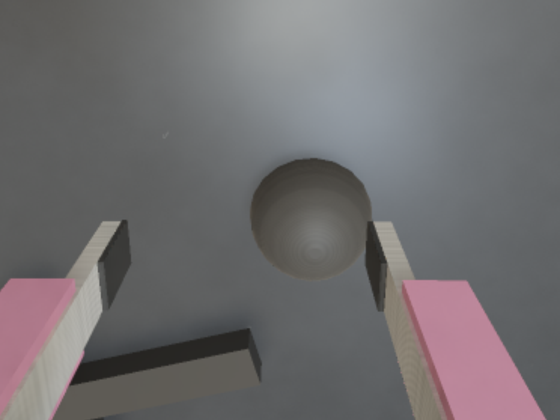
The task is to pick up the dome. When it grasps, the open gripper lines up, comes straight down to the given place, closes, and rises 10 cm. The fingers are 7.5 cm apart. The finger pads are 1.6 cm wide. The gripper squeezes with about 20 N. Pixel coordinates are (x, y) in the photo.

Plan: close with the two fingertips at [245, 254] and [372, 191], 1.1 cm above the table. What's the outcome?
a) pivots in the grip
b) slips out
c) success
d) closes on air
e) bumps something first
c
